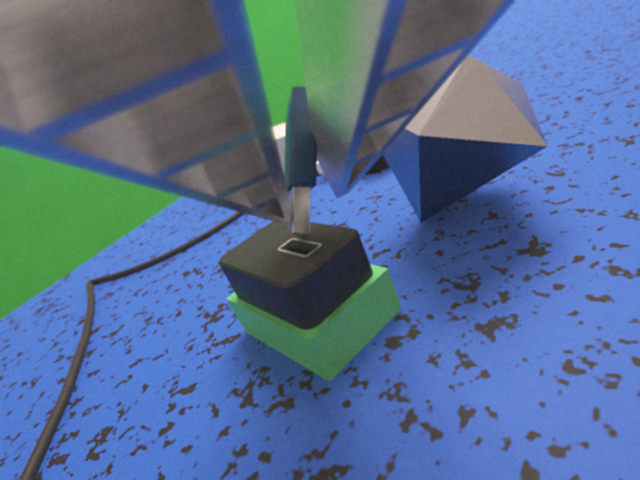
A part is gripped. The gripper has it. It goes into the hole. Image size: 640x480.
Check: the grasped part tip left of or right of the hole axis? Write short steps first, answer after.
Tip at [298, 234], hole at [298, 247]
Gap along the axis ≈ 3.1 mm
Pushed straight in, it lands at [302, 243]
Its miss has a component of 4.8 px right
Scale that way ≈ 3.73 px/mm
Offset = 4.8 / 3.73 = 1.3 mm
Answer: Right
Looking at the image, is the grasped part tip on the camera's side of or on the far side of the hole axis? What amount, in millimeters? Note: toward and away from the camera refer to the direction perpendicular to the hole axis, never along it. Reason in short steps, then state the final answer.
Tip at [298, 234], hole at [298, 247]
Gap along the axis ≈ 3.1 mm
Pushed straight in, it lands at [302, 243]
Its miss has a component of 1.3 px away from the camera
Scale that way ≈ 1.55 px/mm
Offset = 1.3 / 1.55 = 0.8 mm
Answer: Far side, 0.8 mm
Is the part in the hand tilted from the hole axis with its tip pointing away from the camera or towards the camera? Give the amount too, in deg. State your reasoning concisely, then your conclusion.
If it were straight, the part would be seen about 67° from end-on
It's seen about 91° from end-on
Its upper end leans 91 - 67 = 24° away from the camera, so its tip points towards the camera
Answer: Towards, 24°
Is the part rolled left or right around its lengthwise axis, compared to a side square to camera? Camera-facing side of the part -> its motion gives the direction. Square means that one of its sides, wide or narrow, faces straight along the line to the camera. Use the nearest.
Right
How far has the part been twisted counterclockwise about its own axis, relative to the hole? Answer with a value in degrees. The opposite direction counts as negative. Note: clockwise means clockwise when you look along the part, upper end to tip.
-27
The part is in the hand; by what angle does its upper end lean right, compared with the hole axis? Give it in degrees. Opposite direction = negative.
25
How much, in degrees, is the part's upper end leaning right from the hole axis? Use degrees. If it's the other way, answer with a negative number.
25
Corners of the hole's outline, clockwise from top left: [279, 248], [292, 239], [320, 245], [306, 255]
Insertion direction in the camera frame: [0.35, 0.84, 0.42]
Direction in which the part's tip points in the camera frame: [-0.02, 1.00, -0.01]
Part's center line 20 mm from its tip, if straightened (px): [267, 165]
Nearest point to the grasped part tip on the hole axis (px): [294, 237]
